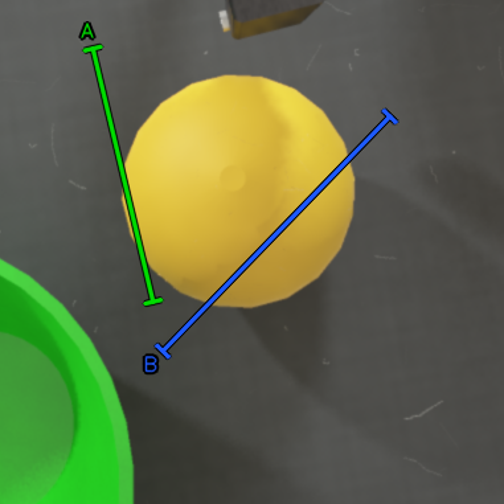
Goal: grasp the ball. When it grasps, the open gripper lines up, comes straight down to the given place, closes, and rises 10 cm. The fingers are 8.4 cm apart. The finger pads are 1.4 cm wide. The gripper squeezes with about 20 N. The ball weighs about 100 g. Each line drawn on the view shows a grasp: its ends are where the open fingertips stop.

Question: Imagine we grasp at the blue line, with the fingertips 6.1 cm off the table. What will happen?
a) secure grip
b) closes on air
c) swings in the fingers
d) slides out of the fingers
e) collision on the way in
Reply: d
